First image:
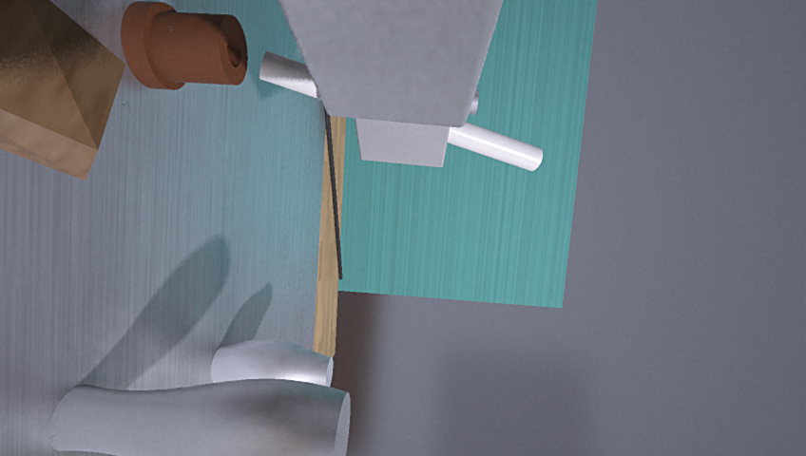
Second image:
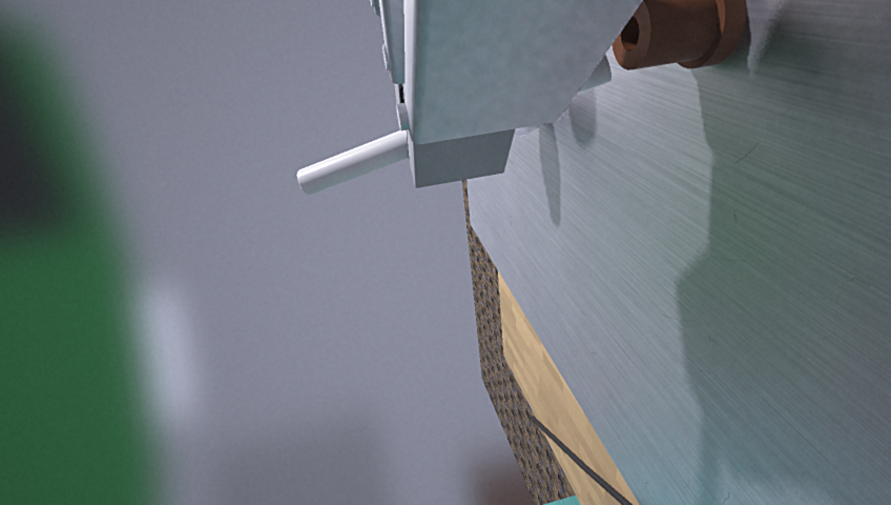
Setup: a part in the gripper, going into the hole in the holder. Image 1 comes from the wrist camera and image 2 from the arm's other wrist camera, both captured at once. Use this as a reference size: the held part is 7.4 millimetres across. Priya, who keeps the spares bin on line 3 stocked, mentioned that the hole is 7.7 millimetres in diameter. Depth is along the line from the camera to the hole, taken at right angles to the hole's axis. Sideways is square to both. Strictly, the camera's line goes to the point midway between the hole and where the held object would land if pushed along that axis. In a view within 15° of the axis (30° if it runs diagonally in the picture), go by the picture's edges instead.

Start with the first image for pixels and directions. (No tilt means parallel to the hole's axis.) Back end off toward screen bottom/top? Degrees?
Toward screen bottom, 16°
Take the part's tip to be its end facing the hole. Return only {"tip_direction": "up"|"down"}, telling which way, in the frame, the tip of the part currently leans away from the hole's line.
{"tip_direction": "up"}
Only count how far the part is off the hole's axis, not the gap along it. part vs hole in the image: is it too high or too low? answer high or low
low
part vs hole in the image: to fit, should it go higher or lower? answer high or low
high
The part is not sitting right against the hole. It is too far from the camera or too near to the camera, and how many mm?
Too far from the camera, by 6.3 mm.
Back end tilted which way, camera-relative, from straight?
Away from the camera.
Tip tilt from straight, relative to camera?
12° toward the camera.
